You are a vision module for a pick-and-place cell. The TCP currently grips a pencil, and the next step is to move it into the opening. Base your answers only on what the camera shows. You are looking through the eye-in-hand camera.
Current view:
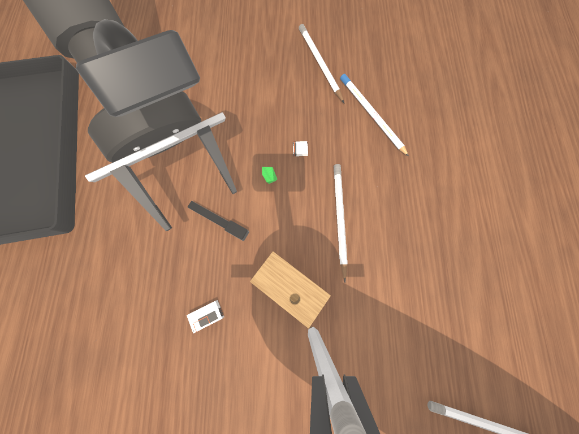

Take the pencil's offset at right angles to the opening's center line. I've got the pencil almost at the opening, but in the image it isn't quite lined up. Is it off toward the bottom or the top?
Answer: bottom

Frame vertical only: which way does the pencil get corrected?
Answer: Toward the top

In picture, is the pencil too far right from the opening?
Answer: Yes
